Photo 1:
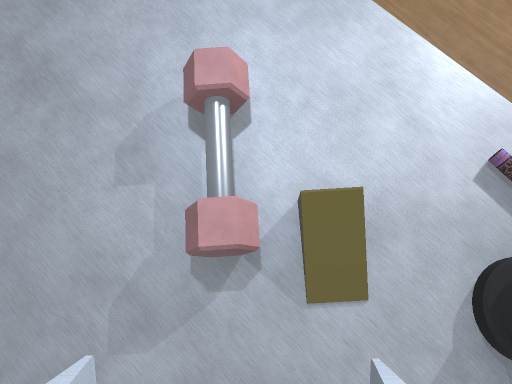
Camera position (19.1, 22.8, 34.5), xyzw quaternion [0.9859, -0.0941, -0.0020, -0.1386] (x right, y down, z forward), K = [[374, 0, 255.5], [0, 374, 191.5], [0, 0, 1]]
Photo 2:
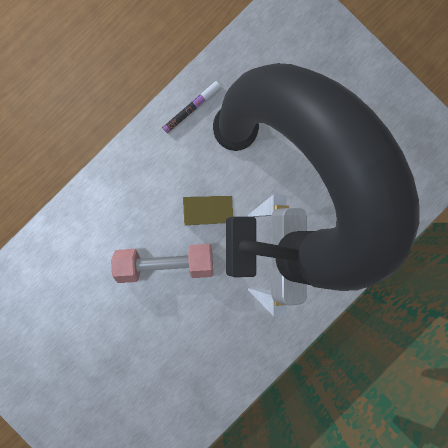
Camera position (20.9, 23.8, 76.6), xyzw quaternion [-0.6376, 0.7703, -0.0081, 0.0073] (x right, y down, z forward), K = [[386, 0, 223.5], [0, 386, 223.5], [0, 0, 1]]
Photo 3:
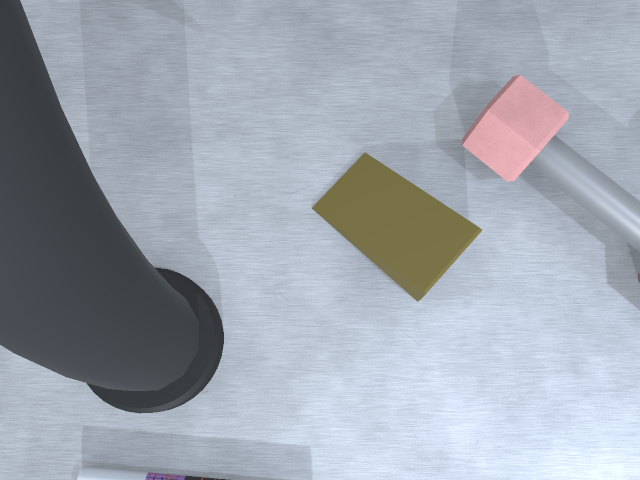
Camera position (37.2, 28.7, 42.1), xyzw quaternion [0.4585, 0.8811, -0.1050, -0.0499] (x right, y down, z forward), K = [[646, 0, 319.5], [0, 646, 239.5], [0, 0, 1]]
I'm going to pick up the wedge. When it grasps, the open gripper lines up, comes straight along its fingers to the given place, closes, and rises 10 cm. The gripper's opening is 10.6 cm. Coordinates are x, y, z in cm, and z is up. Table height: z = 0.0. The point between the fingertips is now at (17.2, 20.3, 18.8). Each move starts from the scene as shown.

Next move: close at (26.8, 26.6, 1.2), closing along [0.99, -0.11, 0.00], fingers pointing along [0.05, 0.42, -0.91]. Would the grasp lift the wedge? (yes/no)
yes

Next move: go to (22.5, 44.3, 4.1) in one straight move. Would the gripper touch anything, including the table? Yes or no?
Yes

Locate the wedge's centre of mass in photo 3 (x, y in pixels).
(407, 234)

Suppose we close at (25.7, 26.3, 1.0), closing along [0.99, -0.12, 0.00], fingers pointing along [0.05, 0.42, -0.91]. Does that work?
Yes.

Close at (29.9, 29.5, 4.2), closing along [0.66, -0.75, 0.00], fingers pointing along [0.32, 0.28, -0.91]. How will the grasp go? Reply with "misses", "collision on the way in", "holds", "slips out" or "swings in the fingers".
misses

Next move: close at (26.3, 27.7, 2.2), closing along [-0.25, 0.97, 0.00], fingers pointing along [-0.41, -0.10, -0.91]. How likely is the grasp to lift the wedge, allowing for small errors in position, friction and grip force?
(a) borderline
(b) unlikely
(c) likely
b

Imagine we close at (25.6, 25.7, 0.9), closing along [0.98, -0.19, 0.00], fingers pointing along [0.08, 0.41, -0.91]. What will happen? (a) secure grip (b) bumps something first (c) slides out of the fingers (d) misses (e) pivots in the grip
a

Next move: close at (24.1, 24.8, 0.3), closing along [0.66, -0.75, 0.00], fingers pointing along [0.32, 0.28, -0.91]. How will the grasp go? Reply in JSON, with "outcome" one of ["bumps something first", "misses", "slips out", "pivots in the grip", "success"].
{"outcome": "bumps something first"}

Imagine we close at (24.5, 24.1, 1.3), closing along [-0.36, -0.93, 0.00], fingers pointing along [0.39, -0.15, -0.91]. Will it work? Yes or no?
No

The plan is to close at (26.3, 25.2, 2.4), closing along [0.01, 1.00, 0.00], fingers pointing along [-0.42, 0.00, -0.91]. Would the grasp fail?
Yes

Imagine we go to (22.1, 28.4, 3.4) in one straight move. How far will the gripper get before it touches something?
About 15.4 cm

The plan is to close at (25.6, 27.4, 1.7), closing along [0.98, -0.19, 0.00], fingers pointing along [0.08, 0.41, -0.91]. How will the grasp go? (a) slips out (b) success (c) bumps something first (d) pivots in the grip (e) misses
b

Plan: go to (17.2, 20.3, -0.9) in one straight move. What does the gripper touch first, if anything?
The table
